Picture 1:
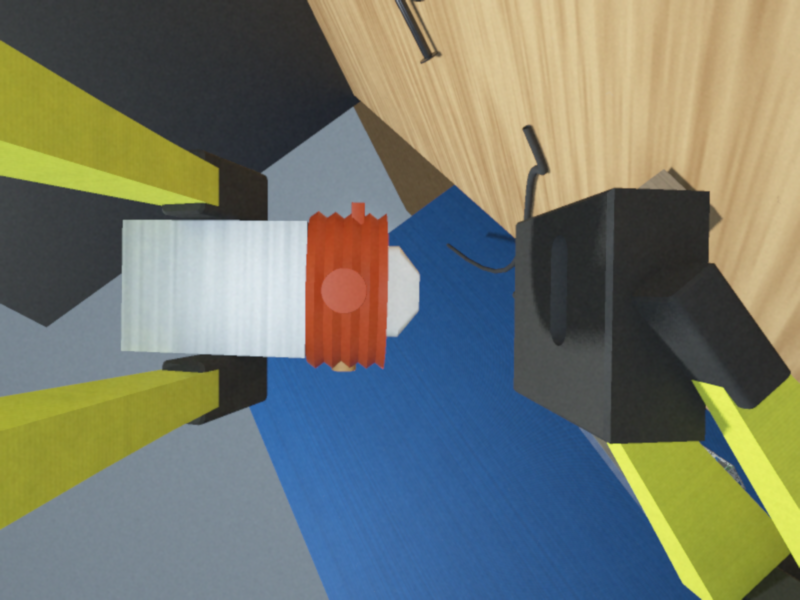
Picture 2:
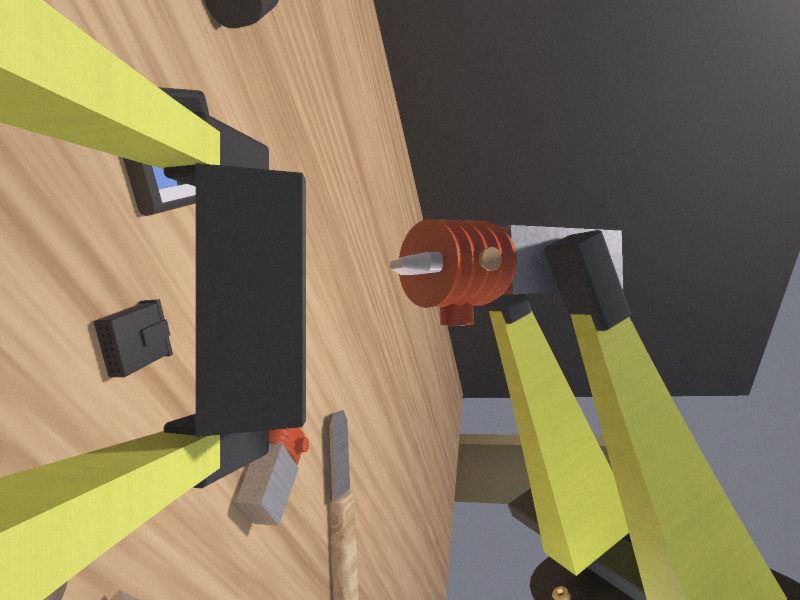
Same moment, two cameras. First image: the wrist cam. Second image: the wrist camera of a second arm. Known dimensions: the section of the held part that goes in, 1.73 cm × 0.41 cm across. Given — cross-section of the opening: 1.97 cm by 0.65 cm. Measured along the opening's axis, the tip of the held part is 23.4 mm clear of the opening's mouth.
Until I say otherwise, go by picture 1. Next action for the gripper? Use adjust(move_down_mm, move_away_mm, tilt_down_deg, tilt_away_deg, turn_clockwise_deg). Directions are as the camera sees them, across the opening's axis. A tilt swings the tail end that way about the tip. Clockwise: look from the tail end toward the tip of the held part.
adjust(-0.5, -10.7, 1, -2, 0)
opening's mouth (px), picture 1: (558, 290)
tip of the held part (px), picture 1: (418, 292)
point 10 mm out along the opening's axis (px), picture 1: (504, 290)
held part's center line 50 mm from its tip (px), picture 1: (147, 285)
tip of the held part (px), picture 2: (396, 264)
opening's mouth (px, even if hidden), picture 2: (283, 315)
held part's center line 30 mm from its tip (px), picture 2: (515, 263)
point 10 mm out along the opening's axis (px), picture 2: (333, 315)
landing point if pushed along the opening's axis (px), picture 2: (284, 261)
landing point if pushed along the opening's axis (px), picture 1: (534, 293)
